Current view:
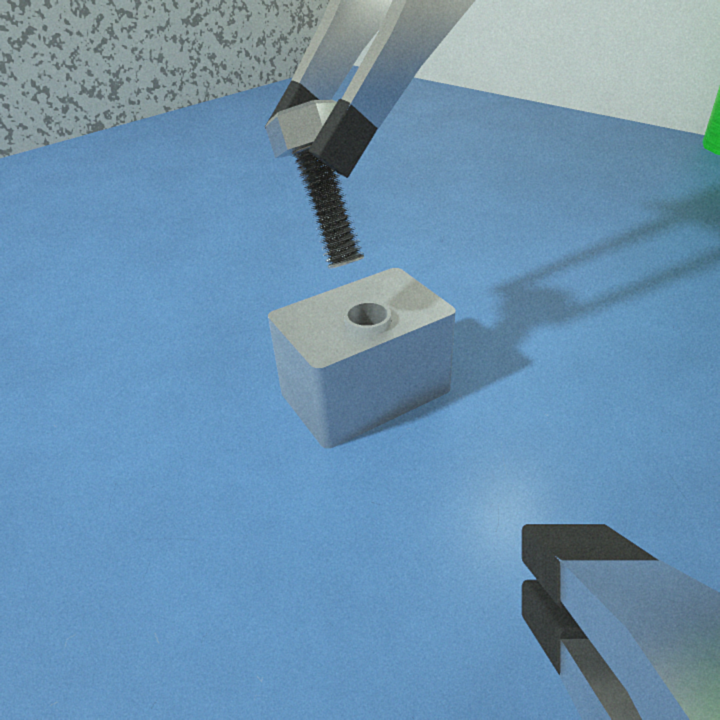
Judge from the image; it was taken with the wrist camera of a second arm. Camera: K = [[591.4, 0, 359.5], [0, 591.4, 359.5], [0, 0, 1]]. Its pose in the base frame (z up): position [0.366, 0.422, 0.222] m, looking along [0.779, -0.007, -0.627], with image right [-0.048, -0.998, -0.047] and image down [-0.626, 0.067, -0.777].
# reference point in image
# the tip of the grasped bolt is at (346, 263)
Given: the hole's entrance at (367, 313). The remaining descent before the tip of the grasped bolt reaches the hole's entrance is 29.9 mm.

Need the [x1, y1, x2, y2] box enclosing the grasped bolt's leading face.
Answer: [328, 257, 363, 268]

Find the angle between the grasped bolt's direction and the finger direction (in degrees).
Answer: 49 deg

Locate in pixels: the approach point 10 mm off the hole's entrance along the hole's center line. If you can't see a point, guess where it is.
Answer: (366, 297)

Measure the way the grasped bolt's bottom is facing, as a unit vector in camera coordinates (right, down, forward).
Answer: [0.29, 0.93, 0.24]

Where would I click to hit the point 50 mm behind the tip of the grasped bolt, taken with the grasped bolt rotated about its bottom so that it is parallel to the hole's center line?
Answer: (339, 163)

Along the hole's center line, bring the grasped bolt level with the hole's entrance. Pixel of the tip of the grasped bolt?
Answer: (349, 313)

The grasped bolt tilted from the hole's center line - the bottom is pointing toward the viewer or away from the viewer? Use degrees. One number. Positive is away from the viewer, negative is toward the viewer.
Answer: -25

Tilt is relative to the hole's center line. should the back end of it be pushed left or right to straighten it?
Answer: right

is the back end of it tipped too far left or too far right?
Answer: left

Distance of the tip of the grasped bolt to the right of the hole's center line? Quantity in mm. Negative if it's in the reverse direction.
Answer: -9.3

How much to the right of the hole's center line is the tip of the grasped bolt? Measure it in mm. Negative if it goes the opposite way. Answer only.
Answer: -9.3

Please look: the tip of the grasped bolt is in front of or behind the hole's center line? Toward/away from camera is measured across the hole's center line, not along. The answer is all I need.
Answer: behind

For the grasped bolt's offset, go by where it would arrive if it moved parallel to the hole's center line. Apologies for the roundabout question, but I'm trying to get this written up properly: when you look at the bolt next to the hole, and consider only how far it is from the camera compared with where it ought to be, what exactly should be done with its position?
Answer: Move it closer to the camera

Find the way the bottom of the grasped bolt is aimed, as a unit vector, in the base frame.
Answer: [-0.41, -0.23, -0.88]

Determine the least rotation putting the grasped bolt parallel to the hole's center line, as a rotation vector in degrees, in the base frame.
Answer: [13, -24, 0]

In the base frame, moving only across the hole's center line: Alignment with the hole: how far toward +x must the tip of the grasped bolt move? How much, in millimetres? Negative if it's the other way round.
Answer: -1.8
